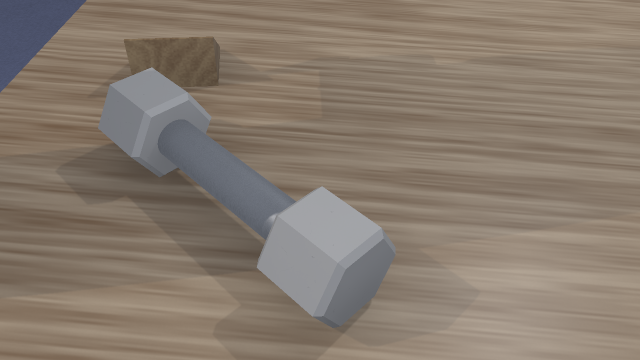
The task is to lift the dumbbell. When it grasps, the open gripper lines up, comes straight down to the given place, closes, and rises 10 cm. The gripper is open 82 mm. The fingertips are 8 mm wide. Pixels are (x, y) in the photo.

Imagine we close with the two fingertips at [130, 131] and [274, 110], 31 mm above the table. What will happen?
A finger hits the dumbbell on the way in.
